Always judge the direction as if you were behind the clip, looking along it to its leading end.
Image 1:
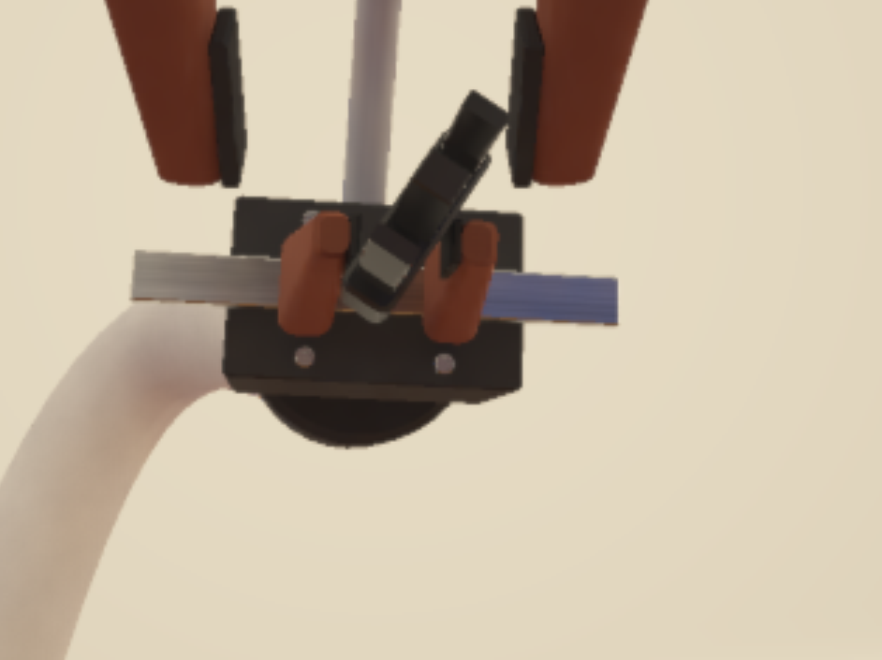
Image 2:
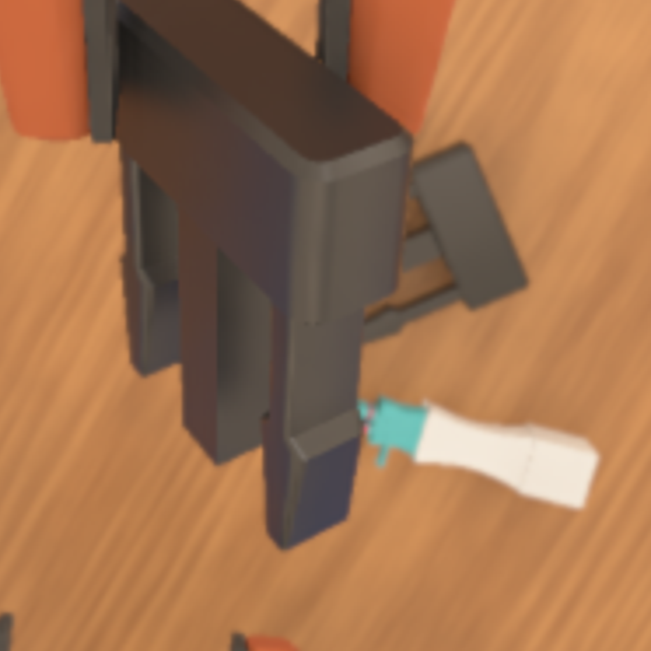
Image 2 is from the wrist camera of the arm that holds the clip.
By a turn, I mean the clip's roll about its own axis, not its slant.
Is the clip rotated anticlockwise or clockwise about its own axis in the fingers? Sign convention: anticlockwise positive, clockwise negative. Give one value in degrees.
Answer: 31
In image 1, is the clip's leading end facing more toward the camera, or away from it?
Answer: toward
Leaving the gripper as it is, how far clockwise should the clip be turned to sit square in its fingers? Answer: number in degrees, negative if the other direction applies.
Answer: 31
